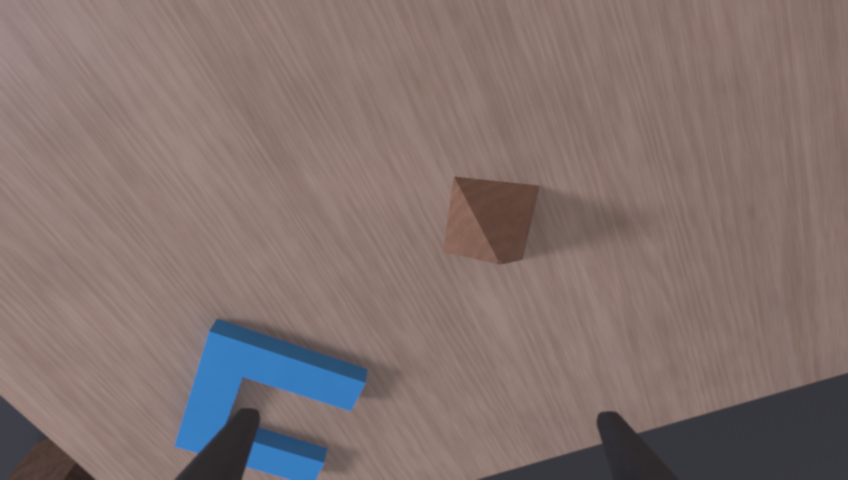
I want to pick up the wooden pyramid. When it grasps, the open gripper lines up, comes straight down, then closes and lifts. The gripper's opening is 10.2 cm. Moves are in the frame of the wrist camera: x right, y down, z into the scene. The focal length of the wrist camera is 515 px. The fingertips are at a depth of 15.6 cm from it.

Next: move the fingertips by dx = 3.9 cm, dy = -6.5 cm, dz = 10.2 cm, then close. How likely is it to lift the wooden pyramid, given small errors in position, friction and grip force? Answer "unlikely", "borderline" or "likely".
unlikely

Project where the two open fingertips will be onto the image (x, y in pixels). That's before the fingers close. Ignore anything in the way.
(402, 215) and (606, 216)

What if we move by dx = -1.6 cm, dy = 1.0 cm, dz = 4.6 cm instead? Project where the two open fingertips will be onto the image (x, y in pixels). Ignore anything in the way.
(257, 400) and (517, 402)

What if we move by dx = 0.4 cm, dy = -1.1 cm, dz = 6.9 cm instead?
(318, 336) and (551, 338)

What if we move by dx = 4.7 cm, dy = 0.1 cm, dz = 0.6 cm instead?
(415, 412) and (740, 415)

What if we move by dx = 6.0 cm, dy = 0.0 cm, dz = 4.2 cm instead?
(451, 378) and (717, 380)

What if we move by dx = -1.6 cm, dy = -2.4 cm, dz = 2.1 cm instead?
(233, 324) and (530, 326)

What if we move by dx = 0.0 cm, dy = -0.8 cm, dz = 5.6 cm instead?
(303, 348) and (551, 350)

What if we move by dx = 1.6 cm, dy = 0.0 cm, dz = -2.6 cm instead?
(291, 449) and (695, 453)
